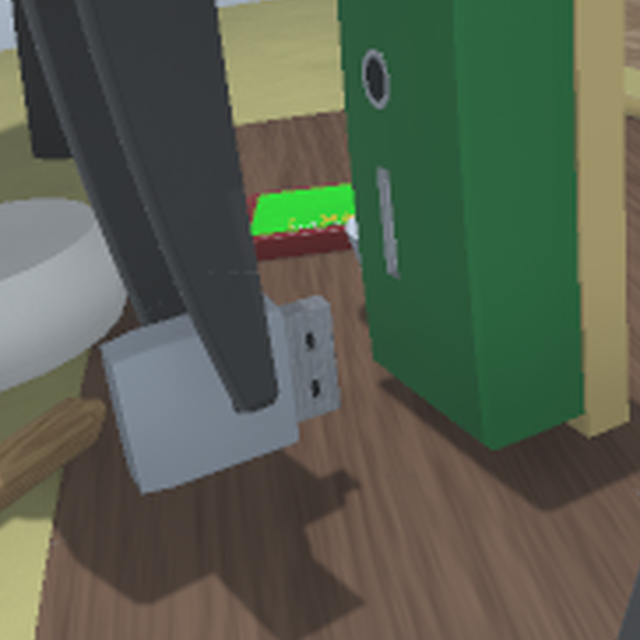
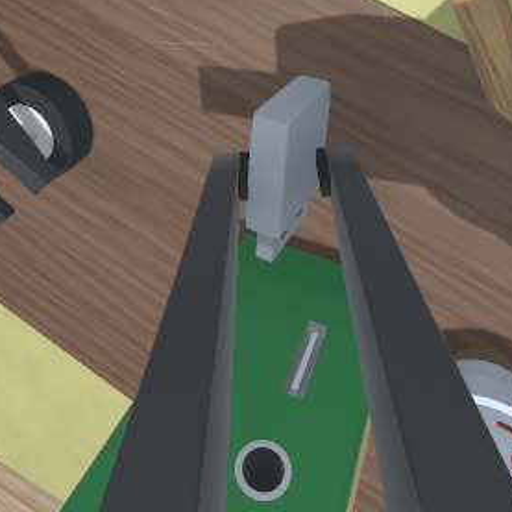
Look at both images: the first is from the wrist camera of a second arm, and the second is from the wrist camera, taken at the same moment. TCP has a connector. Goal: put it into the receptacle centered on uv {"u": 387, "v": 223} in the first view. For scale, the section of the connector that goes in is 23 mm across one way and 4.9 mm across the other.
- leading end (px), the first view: (330, 352)
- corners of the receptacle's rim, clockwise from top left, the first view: (376, 165), (388, 170), (398, 279), (387, 272)
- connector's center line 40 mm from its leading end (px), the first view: (134, 416)
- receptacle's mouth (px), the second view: (305, 356)
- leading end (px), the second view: (282, 234)
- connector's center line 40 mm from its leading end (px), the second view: (293, 107)
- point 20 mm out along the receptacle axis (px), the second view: (313, 298)
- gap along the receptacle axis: 21.7 mm
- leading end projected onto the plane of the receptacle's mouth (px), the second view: (276, 293)
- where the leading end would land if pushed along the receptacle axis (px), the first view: (428, 320)
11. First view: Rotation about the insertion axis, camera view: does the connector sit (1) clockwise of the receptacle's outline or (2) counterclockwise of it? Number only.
1
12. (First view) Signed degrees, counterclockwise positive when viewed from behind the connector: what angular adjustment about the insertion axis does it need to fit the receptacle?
+5.7
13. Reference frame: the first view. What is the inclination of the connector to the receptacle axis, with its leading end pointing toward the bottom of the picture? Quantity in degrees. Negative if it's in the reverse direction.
0.7
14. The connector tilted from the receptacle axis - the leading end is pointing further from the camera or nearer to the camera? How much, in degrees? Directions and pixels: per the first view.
further, 0.3°
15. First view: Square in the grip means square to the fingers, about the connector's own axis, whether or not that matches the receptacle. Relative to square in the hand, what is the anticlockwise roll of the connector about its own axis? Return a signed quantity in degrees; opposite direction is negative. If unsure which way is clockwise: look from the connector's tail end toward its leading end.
-27.7
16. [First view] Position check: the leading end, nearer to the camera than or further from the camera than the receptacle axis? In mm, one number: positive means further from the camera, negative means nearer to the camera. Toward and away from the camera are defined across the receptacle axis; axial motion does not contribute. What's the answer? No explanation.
-6.6
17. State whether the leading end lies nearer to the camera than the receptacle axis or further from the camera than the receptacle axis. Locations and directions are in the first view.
nearer
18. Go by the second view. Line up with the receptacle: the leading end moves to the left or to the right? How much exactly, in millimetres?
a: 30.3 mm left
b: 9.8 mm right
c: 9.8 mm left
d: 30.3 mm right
b
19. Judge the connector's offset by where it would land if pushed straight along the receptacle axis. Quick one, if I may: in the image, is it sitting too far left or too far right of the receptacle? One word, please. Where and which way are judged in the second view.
left
